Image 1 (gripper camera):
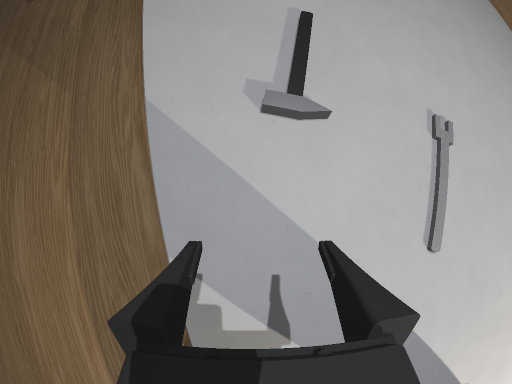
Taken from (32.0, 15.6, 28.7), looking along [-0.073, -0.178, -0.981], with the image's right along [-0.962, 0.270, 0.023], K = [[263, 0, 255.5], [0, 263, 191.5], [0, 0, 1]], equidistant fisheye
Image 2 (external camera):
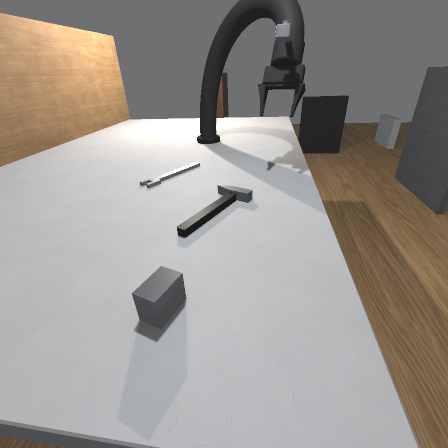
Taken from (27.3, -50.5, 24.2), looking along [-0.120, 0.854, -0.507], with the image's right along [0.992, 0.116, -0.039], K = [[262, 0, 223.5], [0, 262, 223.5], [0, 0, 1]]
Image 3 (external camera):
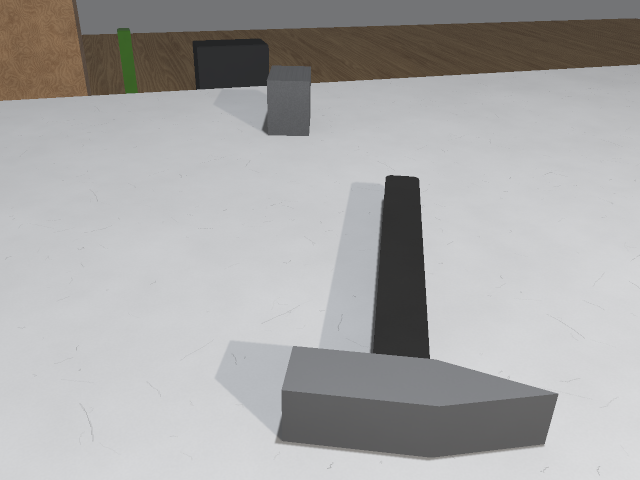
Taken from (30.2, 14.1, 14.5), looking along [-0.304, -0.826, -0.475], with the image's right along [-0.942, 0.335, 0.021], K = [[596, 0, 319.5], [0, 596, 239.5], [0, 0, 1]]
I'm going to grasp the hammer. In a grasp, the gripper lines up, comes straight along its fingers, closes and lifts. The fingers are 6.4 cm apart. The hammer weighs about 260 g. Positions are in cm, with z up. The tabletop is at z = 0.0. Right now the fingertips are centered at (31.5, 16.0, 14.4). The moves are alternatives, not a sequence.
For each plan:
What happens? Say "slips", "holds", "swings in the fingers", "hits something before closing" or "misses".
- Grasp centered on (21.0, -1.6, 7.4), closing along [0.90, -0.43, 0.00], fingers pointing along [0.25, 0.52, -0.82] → misses
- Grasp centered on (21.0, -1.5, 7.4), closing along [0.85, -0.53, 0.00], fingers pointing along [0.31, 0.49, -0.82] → misses
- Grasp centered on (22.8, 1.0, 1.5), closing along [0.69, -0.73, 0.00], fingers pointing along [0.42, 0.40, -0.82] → hits something before closing
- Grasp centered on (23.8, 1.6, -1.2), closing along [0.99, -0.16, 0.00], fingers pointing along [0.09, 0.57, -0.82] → hits something before closing
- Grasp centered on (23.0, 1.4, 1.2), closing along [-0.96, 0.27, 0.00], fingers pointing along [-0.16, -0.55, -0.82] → hits something before closing
